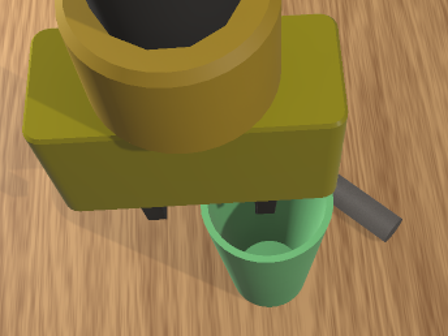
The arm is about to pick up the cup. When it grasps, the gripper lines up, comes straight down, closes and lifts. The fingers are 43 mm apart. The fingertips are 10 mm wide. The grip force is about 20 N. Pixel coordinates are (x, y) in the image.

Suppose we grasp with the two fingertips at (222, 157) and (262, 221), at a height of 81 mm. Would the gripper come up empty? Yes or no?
No
